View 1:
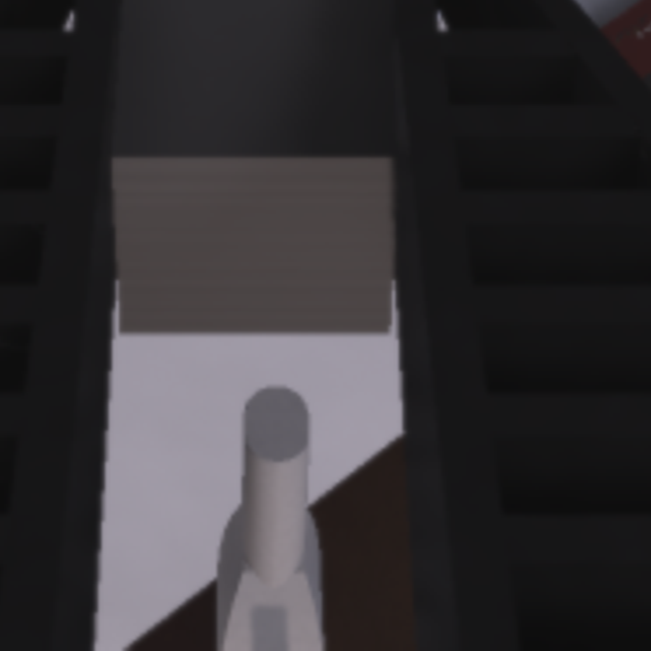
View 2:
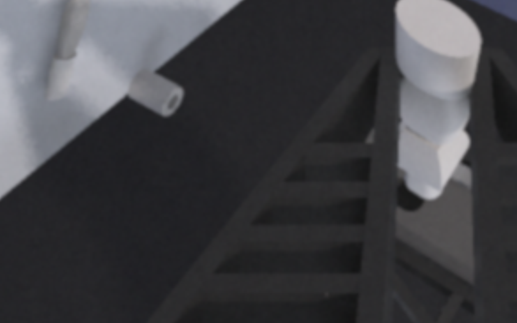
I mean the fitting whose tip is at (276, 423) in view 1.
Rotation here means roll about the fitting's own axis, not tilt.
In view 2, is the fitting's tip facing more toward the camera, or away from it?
Away

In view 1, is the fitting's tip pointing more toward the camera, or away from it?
Toward

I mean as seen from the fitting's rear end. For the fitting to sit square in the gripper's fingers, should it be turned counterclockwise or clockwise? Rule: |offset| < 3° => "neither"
Counterclockwise

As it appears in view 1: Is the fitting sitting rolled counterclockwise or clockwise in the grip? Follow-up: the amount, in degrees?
32° counterclockwise

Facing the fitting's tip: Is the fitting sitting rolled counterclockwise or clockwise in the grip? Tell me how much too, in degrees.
32° counterclockwise

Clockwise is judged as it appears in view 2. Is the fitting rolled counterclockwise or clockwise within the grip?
Clockwise
